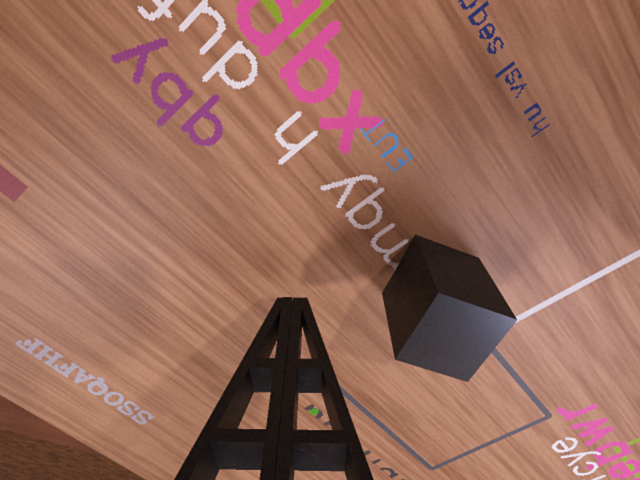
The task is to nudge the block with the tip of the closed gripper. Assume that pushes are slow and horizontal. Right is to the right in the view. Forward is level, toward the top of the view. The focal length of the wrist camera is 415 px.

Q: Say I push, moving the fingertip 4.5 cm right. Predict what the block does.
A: It slides, and turns counterclockwise by about 50° (seen from above).
